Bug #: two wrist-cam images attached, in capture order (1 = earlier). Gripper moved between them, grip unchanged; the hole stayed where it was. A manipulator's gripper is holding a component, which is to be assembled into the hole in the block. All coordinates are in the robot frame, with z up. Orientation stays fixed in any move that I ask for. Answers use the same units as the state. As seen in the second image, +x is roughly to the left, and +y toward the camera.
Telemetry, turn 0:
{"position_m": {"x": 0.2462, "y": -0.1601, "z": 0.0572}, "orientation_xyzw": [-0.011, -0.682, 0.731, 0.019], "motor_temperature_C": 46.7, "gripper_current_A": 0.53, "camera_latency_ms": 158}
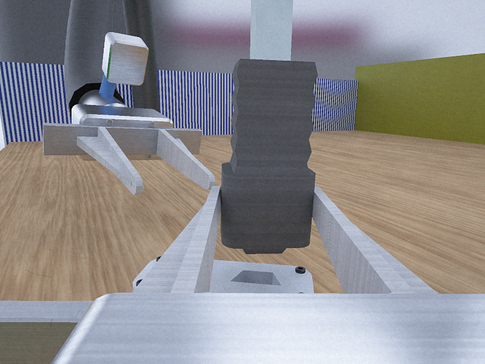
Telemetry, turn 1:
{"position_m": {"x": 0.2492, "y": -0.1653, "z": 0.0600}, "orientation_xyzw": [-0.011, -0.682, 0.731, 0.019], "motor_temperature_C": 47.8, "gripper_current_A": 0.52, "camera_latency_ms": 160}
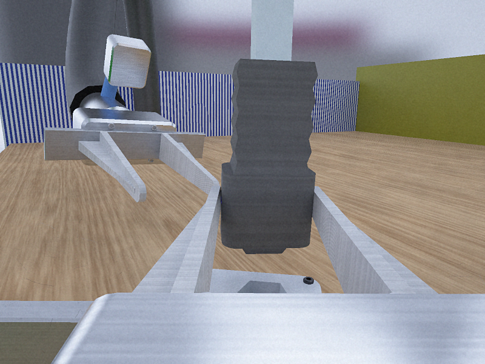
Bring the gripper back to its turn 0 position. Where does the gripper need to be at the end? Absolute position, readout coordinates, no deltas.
{"x": 0.2462, "y": -0.1601, "z": 0.0572}
